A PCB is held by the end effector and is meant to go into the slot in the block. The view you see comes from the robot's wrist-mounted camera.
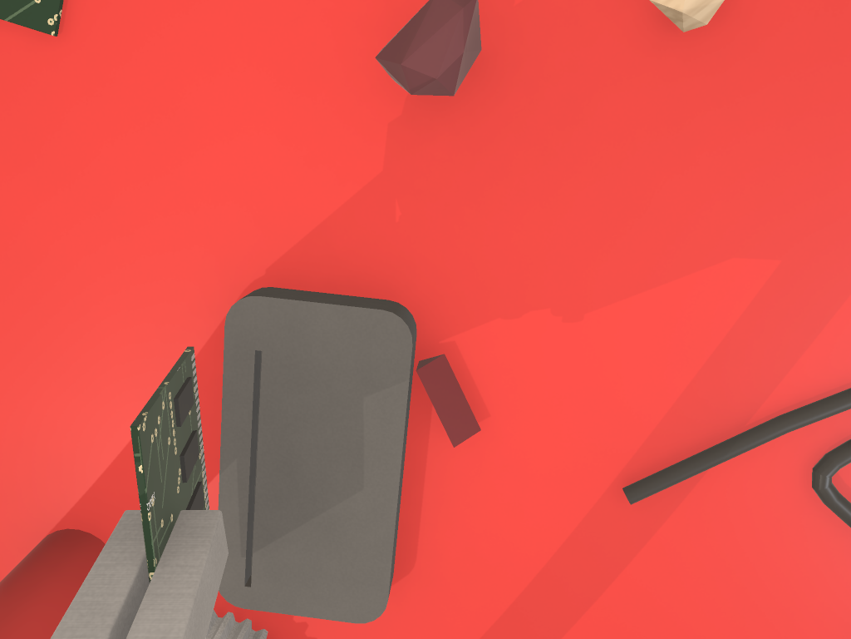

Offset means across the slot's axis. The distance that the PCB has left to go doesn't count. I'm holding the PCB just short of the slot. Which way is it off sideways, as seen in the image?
Left.
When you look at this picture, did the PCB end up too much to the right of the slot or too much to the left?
left
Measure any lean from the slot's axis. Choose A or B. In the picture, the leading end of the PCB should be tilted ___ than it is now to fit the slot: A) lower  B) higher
A
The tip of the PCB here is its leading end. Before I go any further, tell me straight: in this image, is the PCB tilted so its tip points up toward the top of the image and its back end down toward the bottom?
Yes
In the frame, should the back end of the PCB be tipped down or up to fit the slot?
up
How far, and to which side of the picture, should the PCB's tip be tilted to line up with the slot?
10° to the right
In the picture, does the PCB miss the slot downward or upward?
It misses upward in the picture.
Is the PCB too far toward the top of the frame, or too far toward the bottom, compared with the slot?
Too far toward the top
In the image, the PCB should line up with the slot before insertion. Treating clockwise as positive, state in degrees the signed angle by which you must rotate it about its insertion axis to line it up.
+6°
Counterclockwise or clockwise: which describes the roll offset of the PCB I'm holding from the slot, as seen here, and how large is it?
Counterclockwise, 6°.
